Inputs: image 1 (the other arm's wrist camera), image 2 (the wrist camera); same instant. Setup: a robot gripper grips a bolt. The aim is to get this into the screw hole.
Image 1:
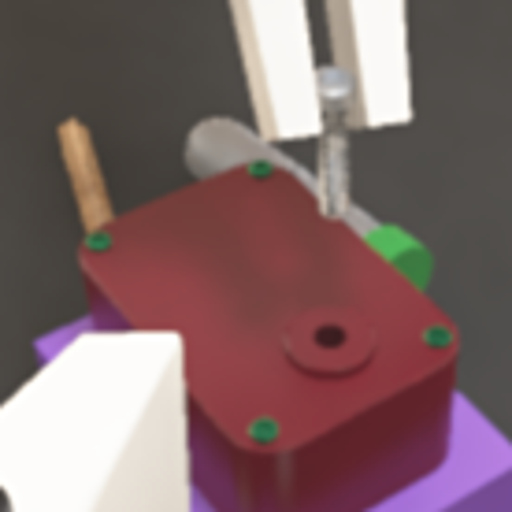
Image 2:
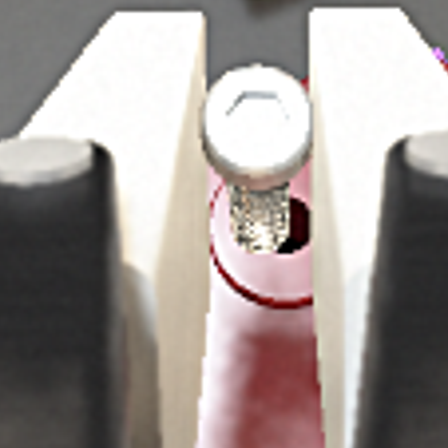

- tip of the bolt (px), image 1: [334, 208]
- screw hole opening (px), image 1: [329, 336]
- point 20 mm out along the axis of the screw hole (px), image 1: [328, 256]
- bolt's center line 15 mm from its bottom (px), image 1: [333, 140]
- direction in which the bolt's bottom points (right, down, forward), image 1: [0.01, 0.69, 0.72]
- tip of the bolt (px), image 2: [259, 227]
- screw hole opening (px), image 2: [285, 224]
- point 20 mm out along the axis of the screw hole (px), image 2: [287, 166]
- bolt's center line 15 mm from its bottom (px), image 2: [258, 174]
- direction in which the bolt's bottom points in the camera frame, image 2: [0.02, 0.42, 0.91]
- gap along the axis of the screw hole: 24 mm
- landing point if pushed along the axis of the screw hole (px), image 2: [260, 289]
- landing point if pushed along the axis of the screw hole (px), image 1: [335, 308]

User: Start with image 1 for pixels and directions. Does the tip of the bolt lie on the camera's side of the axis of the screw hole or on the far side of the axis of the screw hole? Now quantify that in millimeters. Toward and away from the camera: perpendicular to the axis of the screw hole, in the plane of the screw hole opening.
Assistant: 7 mm to the far side

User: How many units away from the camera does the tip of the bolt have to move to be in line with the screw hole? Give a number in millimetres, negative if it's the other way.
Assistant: -7

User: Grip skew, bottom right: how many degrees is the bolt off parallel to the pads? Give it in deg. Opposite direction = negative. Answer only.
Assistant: 1

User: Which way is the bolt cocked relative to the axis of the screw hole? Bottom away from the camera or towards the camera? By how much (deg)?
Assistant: 0°

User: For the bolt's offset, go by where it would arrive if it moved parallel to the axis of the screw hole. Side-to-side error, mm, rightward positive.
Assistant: 1 mm
